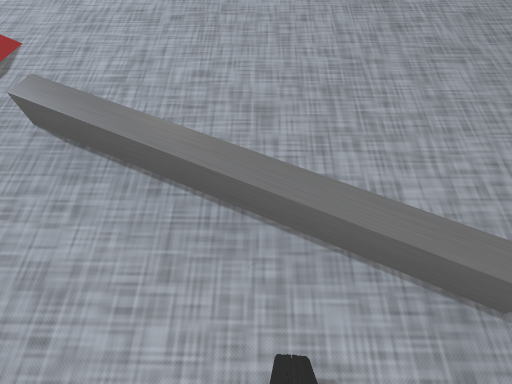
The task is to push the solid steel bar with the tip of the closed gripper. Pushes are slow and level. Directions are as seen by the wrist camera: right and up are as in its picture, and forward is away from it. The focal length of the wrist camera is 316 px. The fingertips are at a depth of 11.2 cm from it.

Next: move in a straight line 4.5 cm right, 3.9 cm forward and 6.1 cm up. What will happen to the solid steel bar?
It slides, and turns counterclockwise by about 15° (seen from above).

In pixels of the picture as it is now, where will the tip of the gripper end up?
(375, 189)

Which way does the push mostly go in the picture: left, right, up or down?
up

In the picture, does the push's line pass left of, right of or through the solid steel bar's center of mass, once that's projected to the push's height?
Right of it

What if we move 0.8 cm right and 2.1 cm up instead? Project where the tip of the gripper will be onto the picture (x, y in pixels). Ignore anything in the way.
(314, 301)

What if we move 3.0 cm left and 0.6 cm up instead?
(206, 342)
